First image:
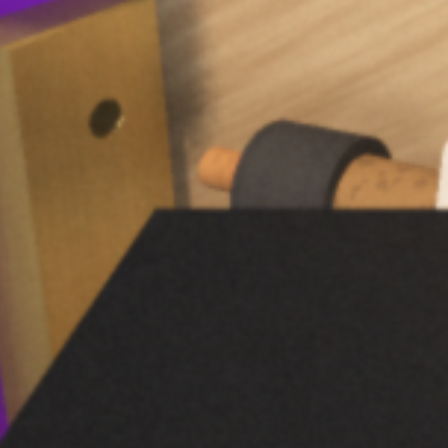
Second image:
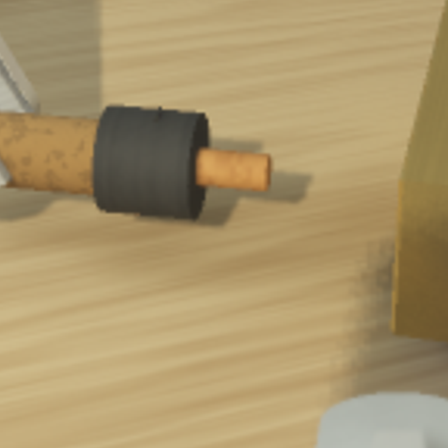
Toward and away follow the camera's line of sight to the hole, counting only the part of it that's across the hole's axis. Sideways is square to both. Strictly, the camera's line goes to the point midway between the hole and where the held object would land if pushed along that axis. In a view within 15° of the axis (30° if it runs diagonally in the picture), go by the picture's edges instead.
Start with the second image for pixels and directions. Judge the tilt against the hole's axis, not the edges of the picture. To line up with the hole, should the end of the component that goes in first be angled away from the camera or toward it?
toward

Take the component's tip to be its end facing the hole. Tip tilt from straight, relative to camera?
2° away from the camera.

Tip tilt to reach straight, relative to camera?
2° toward the camera.

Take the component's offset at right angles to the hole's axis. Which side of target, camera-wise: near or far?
Far.

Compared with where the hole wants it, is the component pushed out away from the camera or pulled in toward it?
Pushed out

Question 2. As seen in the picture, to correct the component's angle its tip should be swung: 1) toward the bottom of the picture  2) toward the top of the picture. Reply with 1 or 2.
1

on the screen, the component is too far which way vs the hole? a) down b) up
b
